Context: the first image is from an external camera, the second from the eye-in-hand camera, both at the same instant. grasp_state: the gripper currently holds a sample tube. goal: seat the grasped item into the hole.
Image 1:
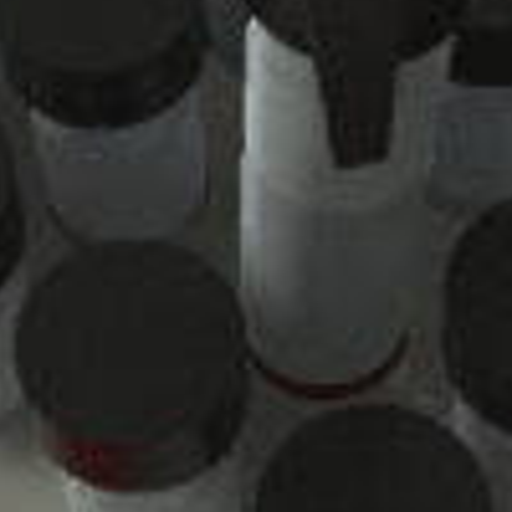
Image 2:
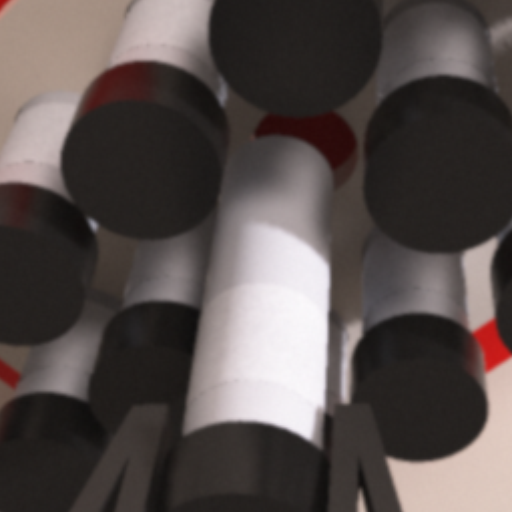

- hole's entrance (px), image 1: (325, 326)
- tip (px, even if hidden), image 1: (321, 314)
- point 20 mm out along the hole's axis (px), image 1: (322, 229)
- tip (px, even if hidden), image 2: (278, 178)
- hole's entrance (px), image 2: (304, 151)
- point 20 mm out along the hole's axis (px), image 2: (297, 223)
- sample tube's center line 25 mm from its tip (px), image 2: (267, 288)
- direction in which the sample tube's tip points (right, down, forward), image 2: [0.02, -0.68, 0.73]
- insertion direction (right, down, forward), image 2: [0.03, -0.63, 0.77]
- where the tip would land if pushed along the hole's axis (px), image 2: (282, 146)
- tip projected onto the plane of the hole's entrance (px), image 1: (323, 356)
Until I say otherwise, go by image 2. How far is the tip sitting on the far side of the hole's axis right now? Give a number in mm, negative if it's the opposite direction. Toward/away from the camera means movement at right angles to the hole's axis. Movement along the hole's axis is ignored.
-0.4
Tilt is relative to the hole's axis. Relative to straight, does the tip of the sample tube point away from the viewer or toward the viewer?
toward
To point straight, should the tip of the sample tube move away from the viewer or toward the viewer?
away
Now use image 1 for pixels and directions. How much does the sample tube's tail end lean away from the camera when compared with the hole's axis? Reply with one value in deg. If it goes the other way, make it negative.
0.7
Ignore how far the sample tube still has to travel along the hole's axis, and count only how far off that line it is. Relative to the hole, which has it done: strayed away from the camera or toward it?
toward
